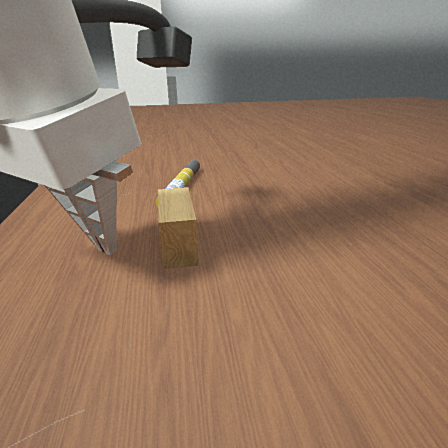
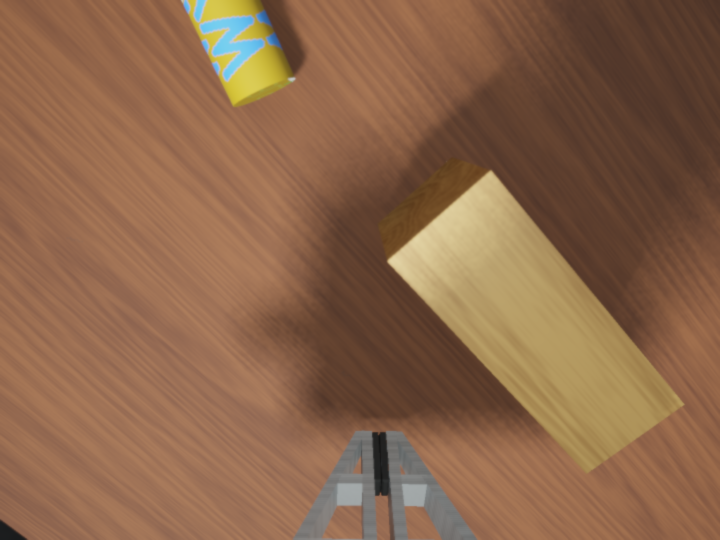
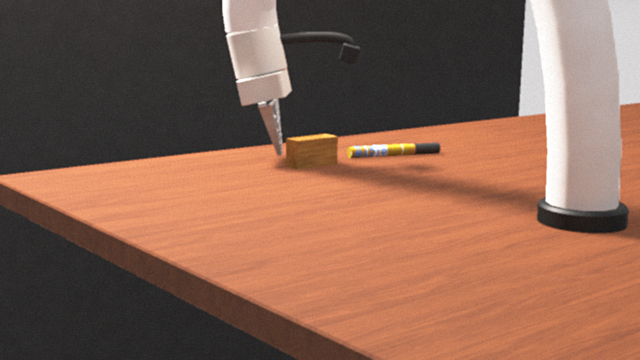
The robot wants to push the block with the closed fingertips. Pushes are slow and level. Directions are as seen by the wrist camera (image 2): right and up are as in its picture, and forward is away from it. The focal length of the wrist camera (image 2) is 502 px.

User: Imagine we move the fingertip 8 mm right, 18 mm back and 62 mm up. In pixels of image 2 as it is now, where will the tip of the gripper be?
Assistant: [412, 219]

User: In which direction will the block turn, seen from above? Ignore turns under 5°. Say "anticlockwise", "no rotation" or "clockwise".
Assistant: clockwise
